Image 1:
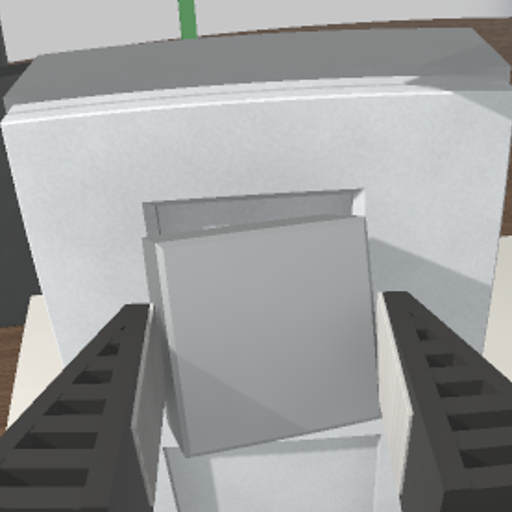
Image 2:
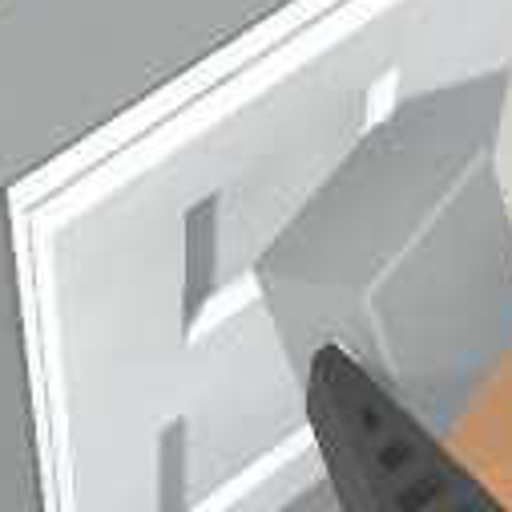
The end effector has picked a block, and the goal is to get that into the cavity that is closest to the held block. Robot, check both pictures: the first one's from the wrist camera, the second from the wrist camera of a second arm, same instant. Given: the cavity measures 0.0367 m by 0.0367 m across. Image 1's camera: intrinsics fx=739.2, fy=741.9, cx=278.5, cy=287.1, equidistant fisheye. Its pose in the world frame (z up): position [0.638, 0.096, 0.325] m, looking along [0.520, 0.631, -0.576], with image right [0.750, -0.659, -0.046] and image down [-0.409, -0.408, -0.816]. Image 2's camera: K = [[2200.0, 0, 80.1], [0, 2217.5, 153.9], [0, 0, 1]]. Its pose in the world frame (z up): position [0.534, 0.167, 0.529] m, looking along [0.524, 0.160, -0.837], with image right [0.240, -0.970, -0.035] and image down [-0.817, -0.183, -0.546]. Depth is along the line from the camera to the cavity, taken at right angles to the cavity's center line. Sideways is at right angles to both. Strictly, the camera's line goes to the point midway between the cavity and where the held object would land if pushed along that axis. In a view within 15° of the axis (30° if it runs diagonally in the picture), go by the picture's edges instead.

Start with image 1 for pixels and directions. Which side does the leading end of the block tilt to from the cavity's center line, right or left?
Left

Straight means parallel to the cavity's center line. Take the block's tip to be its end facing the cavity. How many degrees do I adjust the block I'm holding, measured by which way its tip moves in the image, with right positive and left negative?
14°

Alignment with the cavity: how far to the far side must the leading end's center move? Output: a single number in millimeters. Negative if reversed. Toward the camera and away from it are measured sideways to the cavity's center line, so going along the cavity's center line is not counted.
4.3

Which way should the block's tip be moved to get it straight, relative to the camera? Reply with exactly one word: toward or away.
toward
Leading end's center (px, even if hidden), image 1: [244, 317]
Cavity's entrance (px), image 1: [259, 287]
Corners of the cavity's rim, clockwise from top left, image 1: [153, 211], [354, 198], [352, 353], [178, 363]
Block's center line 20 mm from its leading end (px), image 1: [276, 336]
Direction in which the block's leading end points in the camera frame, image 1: [-0.28, -0.11, 0.95]
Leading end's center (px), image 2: [341, 273]
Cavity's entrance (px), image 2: [288, 211]
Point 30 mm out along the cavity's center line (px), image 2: [420, 348]
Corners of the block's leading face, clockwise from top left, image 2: [370, 129], [423, 281], [313, 417], [251, 265]
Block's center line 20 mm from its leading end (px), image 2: [454, 304]
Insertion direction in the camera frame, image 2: [-0.60, -0.66, 0.45]
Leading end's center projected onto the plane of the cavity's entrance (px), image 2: [275, 205]
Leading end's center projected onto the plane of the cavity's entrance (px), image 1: [244, 268]

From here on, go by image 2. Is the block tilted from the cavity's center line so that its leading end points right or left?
Left

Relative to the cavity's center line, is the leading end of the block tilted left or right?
Left
